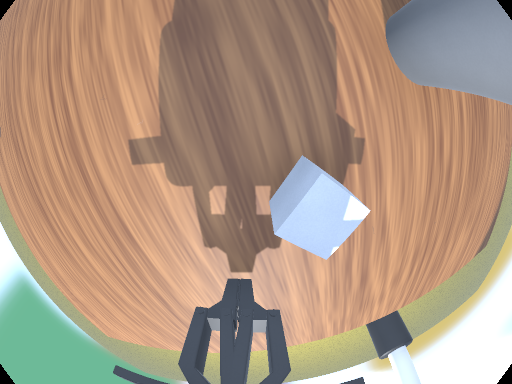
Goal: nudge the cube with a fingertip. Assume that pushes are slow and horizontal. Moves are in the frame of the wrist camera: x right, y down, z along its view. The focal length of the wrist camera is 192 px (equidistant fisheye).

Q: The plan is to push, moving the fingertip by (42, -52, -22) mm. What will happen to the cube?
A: It slides, and turns counterclockwise by about 30° (seen from above).

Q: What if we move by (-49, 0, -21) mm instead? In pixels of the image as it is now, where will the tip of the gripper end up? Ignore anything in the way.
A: (163, 294)

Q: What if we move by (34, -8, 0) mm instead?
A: (288, 275)
